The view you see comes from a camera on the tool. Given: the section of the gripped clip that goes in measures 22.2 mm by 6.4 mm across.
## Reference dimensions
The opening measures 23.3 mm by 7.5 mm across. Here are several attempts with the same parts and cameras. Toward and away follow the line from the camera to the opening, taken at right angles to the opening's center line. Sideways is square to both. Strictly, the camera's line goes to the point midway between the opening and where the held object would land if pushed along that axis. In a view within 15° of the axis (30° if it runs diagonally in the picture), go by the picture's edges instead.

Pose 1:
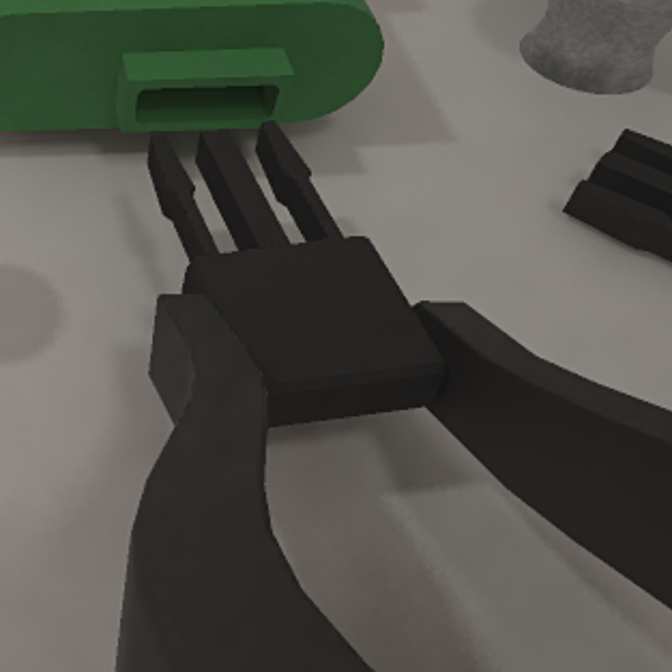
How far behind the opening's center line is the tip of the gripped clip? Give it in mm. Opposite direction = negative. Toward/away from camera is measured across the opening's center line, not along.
-2.2
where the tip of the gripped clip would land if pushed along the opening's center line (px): [196, 97]
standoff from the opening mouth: 11.7 mm

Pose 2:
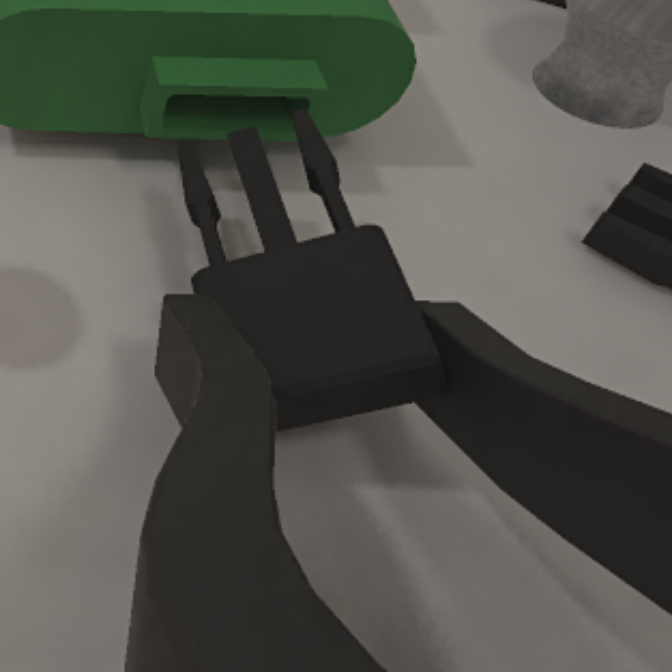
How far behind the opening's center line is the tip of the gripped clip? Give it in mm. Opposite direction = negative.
0.0
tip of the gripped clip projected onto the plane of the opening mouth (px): [234, 113]
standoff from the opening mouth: 6.9 mm

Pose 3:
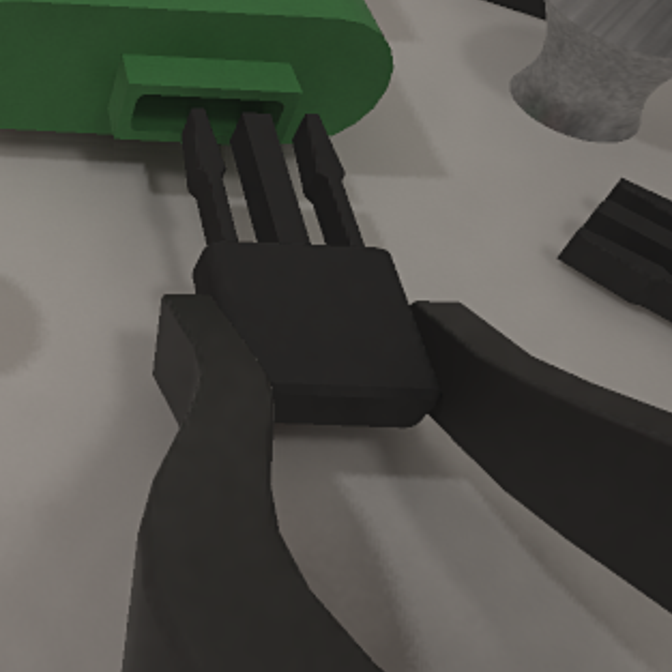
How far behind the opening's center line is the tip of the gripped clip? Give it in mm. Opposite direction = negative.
2.9
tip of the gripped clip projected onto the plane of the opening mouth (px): [246, 117]
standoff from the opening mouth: 2.0 mm

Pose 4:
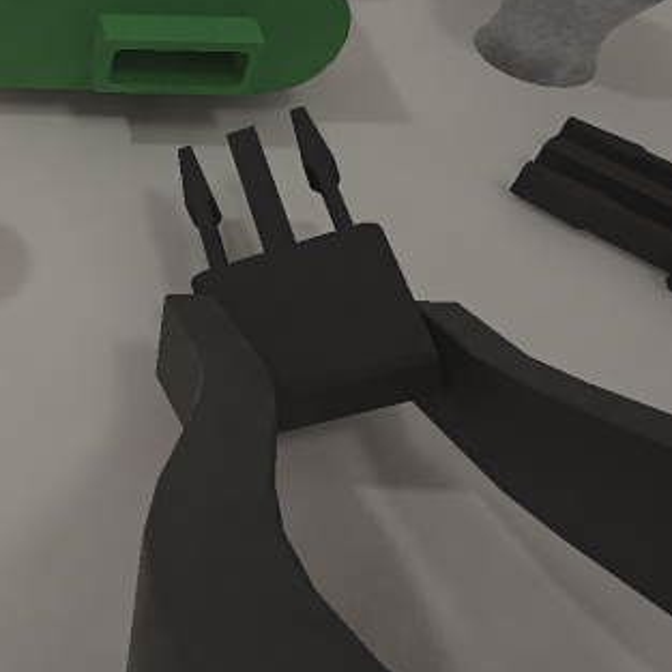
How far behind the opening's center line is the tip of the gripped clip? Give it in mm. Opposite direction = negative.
3.1
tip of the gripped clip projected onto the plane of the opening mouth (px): [219, 69]
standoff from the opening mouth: 19.0 mm

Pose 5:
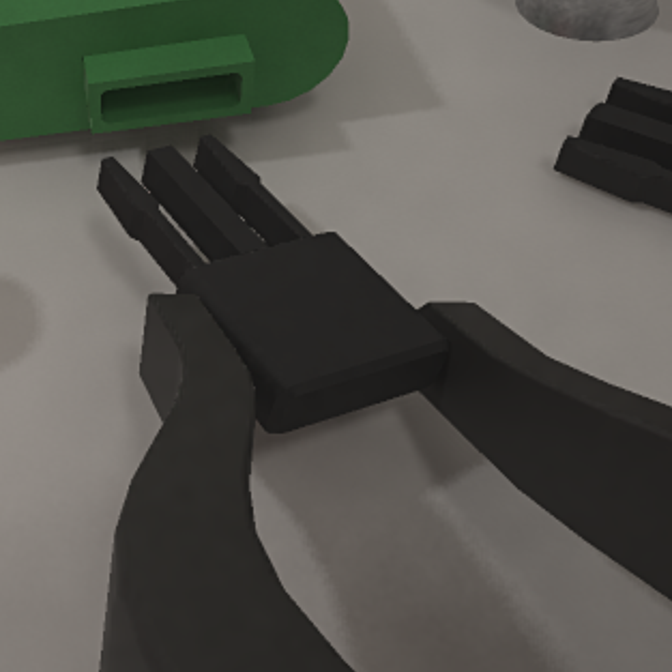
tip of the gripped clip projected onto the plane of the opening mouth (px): [140, 102]
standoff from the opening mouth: 15.1 mm

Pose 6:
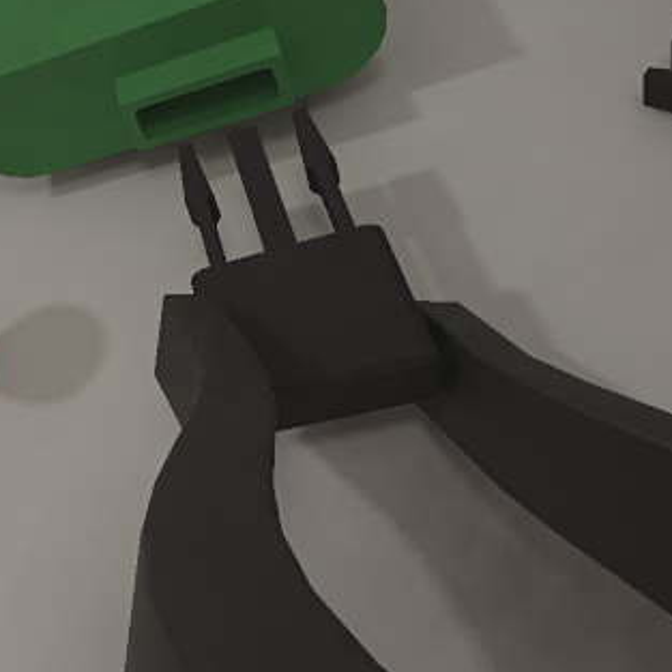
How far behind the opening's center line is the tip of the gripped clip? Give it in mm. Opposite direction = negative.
-0.5
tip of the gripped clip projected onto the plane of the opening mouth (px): [231, 95]
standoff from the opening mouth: 11.8 mm

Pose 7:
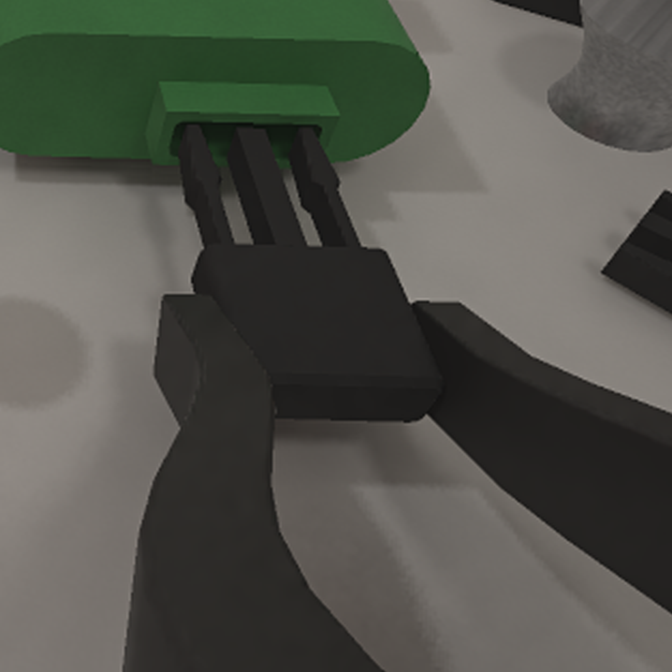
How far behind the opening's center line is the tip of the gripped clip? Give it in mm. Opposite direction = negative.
0.0
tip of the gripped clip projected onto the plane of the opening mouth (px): [244, 140]
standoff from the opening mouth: 0.1 mm

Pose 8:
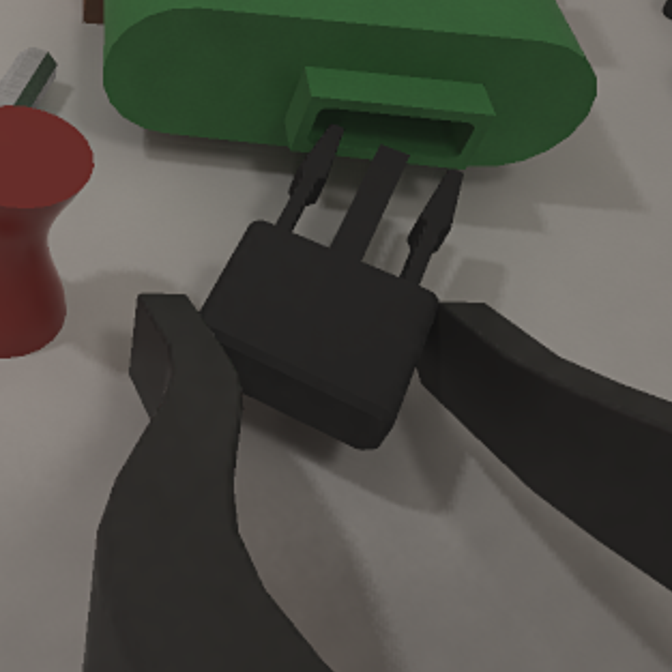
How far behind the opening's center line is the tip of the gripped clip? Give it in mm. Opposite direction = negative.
1.8
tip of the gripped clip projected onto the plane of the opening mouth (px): [383, 143]
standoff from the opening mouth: 4.4 mm
